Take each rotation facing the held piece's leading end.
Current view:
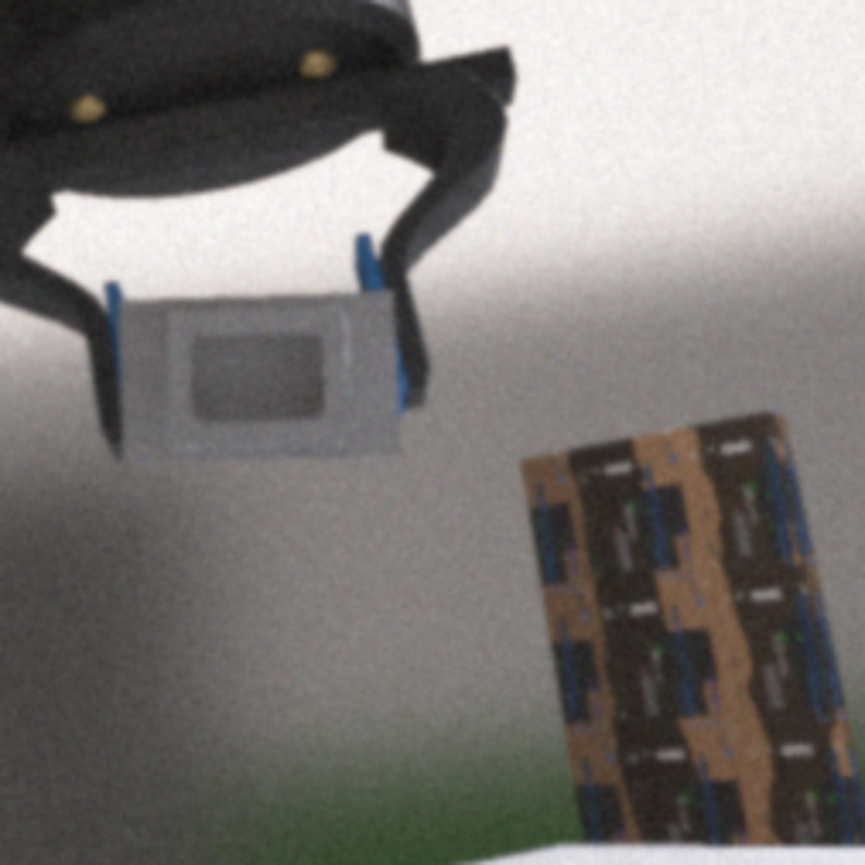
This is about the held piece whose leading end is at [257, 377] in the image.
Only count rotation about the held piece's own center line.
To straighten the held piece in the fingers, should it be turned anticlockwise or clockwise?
Anticlockwise
